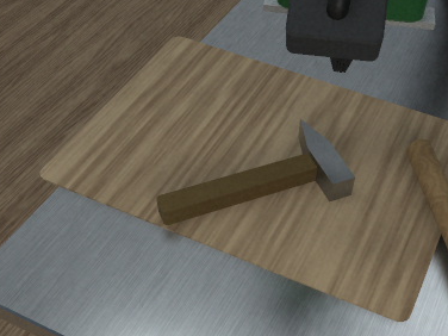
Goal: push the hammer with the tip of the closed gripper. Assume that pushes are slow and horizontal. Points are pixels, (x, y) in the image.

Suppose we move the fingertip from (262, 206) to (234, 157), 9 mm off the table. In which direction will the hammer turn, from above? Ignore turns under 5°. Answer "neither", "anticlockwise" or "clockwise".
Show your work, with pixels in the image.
In the image, it goes mostly up.
The center of mass is at (315, 166).
The push's line passes left of the center of mass.
Pushing up, left of the center of mass, turns it clockwise.
Answer: clockwise
